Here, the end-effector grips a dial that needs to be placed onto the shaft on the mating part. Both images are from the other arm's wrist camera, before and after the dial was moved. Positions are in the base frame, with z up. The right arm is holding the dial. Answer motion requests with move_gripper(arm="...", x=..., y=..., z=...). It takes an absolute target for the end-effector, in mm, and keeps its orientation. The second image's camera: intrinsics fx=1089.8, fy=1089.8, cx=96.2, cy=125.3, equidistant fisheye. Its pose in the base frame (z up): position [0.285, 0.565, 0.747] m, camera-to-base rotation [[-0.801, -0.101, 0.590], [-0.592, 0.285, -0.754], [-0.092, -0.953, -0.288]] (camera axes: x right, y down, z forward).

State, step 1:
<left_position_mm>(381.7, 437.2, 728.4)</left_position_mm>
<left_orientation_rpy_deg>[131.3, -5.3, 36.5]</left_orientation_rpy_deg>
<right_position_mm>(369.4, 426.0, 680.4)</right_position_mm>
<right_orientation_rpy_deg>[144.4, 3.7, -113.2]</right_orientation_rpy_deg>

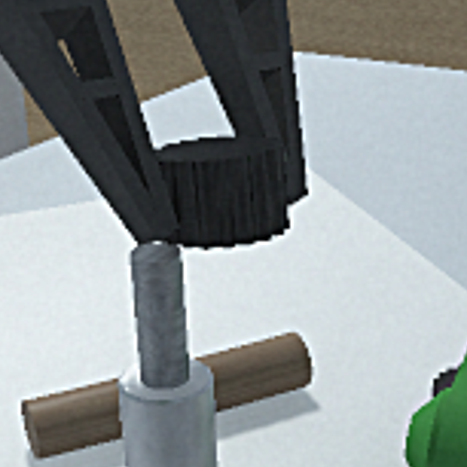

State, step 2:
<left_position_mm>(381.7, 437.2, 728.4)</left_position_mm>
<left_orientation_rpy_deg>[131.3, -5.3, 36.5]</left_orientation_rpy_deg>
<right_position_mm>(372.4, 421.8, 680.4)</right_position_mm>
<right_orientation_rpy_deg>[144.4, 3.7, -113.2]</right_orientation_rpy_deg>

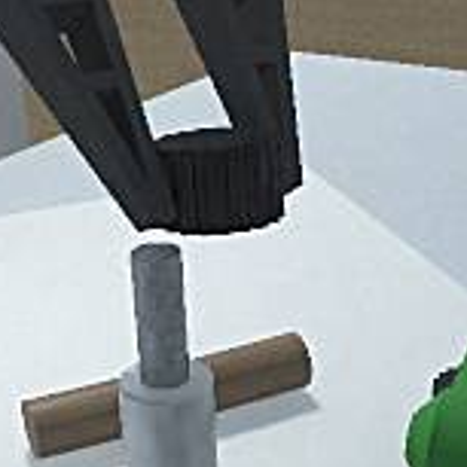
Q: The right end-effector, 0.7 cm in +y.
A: move_gripper(arm="right", x=372.4, y=428.8, z=680.4)
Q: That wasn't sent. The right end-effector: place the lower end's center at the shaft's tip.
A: move_gripper(arm="right", x=377.2, y=434.5, z=678.7)
